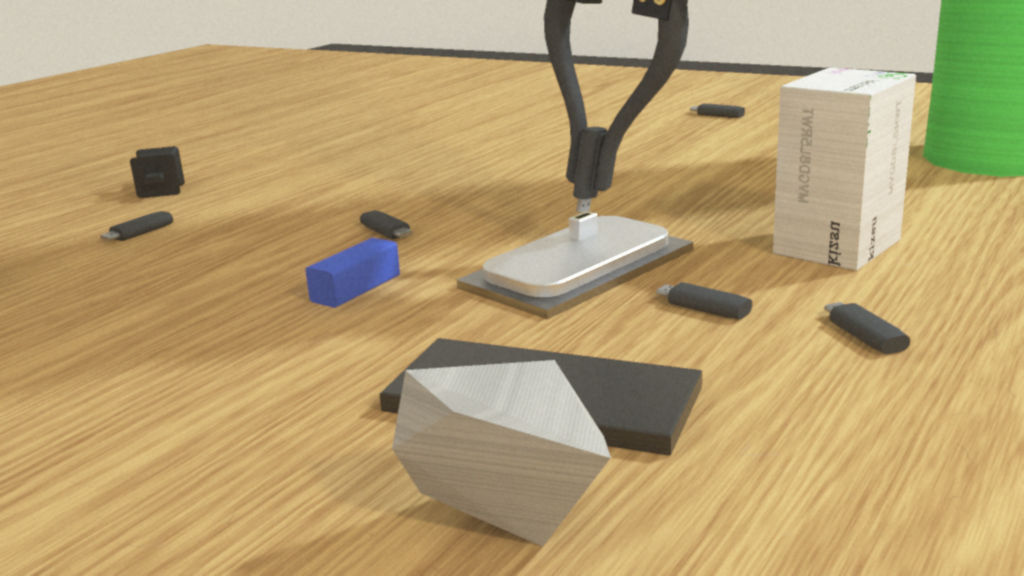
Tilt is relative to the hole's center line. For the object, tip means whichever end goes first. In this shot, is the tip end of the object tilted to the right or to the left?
It's tilted to the left.
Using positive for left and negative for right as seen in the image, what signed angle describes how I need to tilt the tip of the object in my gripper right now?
-11°
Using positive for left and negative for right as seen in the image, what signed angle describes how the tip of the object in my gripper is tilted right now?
11°
